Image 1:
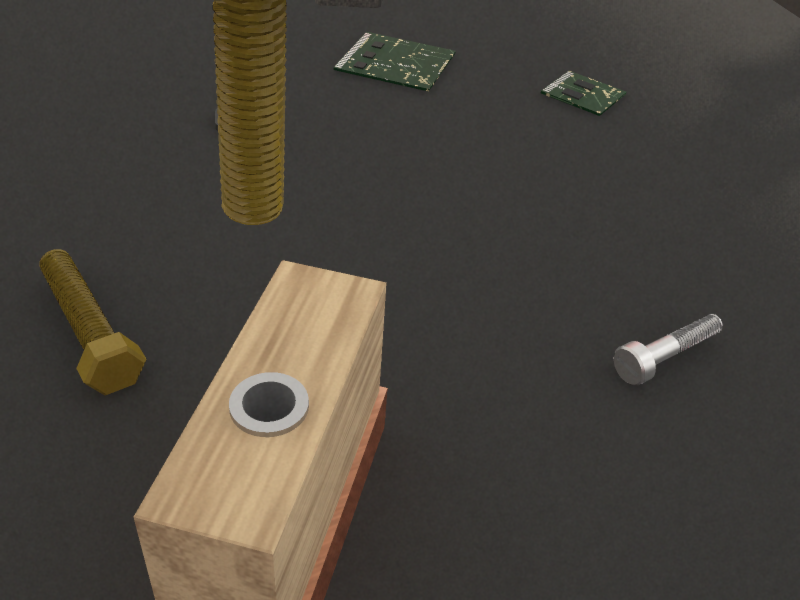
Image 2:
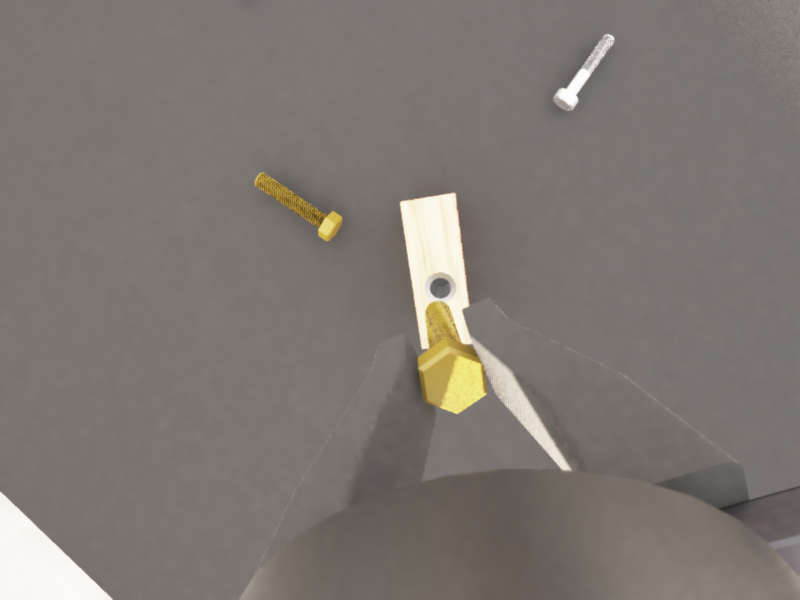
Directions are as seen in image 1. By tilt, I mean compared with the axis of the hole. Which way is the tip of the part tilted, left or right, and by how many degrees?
Left, 2 degrees
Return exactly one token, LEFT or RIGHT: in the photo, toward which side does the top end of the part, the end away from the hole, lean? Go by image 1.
RIGHT
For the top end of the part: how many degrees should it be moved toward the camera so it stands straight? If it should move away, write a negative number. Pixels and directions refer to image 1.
-5°
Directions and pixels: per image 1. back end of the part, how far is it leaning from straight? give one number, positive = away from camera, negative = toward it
-5°
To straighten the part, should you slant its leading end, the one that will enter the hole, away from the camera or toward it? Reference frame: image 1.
toward
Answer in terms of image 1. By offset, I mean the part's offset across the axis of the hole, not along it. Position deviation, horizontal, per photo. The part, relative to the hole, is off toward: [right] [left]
Left
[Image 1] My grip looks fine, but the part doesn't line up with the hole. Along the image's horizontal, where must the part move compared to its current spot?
To the right of it.
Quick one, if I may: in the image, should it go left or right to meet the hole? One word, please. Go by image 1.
right
